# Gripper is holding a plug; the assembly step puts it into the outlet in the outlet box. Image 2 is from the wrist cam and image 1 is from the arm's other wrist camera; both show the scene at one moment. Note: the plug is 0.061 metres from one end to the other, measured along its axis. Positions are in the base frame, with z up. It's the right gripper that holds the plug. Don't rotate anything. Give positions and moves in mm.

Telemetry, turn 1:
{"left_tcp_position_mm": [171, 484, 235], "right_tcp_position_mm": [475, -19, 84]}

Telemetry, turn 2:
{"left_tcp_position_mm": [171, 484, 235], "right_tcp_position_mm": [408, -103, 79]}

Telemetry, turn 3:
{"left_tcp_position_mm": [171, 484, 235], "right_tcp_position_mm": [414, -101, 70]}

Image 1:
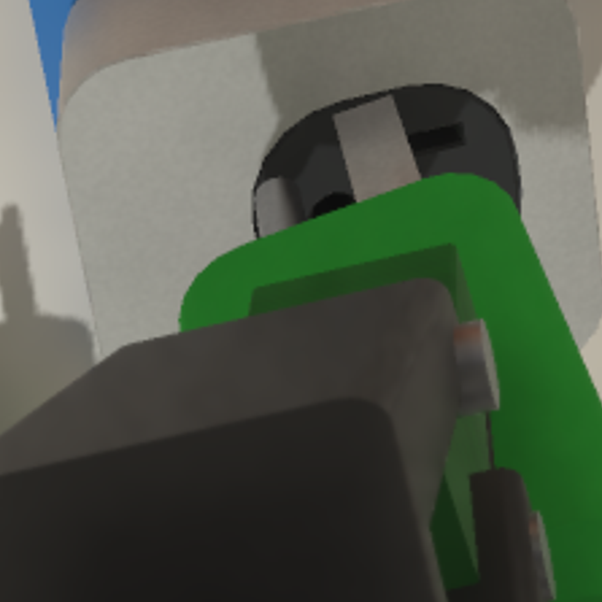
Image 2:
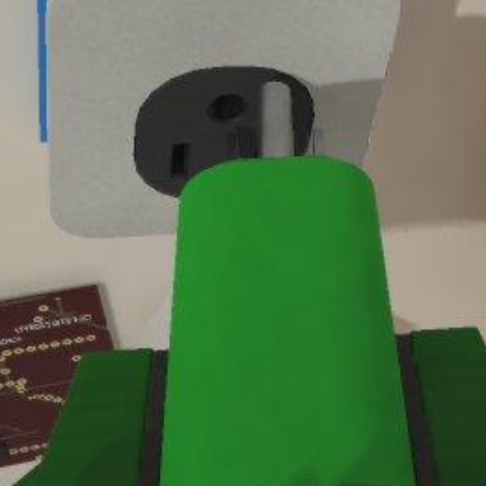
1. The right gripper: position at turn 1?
[475, -19, 84]
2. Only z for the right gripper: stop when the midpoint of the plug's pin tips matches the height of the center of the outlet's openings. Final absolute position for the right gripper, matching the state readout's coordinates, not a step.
[414, -101, 68]
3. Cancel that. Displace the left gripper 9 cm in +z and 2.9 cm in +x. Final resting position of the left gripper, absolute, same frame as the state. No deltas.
[200, 484, 325]
